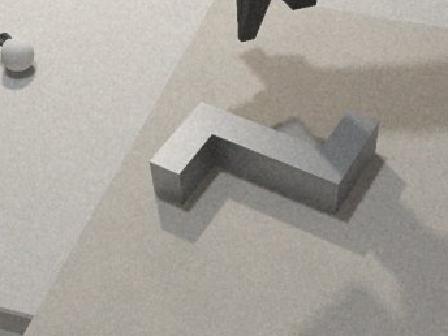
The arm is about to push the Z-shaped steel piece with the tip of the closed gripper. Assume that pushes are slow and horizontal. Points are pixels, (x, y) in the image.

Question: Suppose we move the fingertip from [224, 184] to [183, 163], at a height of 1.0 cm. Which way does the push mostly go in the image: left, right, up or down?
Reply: left

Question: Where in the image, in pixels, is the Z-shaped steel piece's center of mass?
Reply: [266, 156]

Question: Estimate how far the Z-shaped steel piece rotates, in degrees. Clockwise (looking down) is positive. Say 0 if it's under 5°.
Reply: 9
